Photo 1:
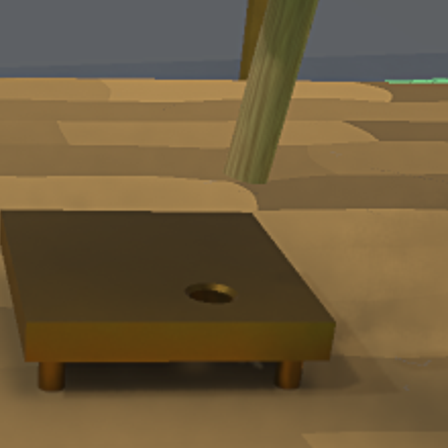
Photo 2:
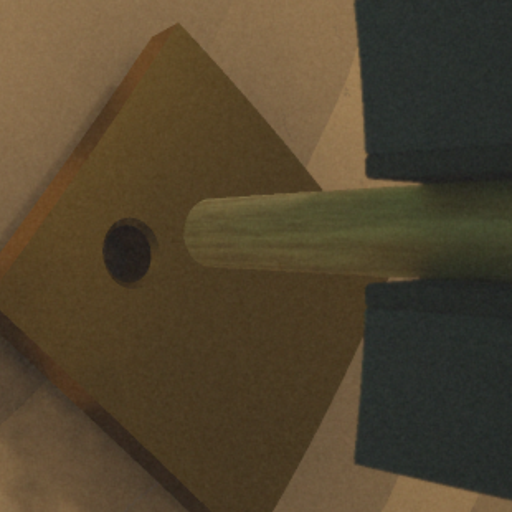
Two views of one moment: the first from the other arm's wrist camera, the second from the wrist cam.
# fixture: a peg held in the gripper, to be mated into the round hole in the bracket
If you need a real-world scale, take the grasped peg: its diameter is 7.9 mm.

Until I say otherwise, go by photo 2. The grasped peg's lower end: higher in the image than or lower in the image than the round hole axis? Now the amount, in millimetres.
Higher, 0.7 mm
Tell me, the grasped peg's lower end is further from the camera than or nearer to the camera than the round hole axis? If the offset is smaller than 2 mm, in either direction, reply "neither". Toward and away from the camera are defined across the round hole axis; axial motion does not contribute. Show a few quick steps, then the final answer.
Photo 2: tip at [211, 232], round hole at [132, 253]
Photo 1: tip at [245, 176], round hole at [211, 293]
Let g be the gap along the axis, d the offset away from photo 2's camera, and s the offset downward in photo 2
s ≈ -0.7 mm
In photo 2 it looks 9.8 mm out along the axis: 0.58 g + 0.81 d = 9.8
In photo 1 it looks 20.3 mm out along the axis: 0.93 g + 0.15 d + 0.32 s = 20.3
Solving: g = 22.7 mm, d = -4.2 mm
Answer: Nearer
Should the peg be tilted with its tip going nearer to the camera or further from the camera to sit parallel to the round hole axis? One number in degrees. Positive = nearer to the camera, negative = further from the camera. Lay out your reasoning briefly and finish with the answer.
Tip at [211, 232]
30 mm back along its center line: [394, 231]
If it were straight, that would be at [412, 191]
The difference has a component of 21.2 px nearer to the camera
At about 6.14 px/mm, that's 21.2 / 6.14 = 3.5 mm
Its rear end leans asin(3.5 / 30) = 7° that way, so its tip points further from the camera
Answer: 7
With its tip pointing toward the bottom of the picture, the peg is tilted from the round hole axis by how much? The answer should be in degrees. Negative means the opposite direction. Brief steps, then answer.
Tip at [211, 232]
30 mm back along its center line: [394, 231]
If it were straight, that would be at [412, 191]
The difference has a component of 35.3 px toward the bottom of the picture
At about 11.37 px/mm, that's 35.3 / 11.37 = 3.1 mm
Its rear end leans asin(3.1 / 30) = 6° that way, so its tip points toward the top of the picture
Answer: -6
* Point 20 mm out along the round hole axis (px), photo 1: [223, 186]
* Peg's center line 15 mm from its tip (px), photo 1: [269, 88]
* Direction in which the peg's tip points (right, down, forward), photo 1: [-0.21, 0.85, 0.49]
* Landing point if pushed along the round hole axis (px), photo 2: [107, 252]
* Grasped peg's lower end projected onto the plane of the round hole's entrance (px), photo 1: [230, 299]
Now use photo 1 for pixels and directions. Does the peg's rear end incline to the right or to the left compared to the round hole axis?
Right
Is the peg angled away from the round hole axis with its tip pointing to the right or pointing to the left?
Left
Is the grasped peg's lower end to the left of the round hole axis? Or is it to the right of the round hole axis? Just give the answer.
Right
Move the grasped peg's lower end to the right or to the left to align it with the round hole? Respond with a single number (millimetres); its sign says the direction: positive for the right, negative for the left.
-3.5
